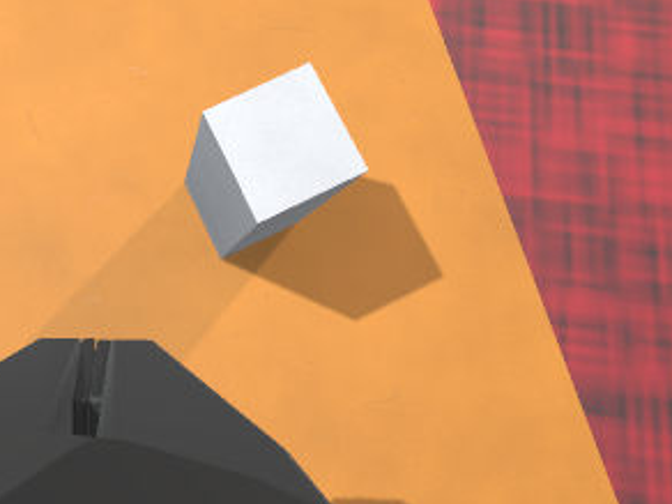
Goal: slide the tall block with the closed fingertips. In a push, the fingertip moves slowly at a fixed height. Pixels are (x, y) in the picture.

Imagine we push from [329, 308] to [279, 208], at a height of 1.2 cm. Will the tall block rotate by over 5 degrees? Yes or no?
Yes

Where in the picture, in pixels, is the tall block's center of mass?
[257, 177]

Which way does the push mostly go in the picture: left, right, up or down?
up
